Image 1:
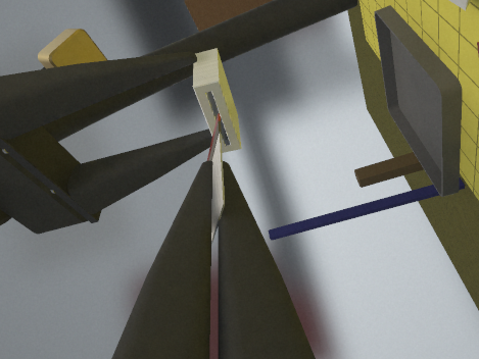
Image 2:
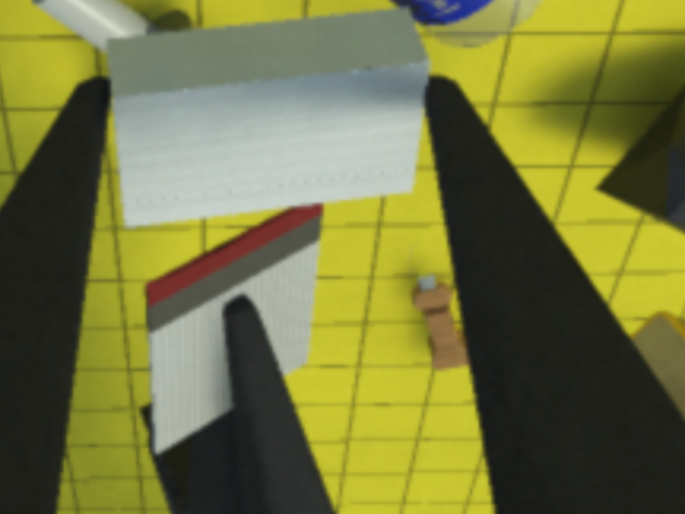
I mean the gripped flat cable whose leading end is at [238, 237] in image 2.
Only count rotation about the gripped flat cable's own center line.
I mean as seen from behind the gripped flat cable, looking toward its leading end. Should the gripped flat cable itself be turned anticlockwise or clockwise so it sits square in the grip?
anticlockwise
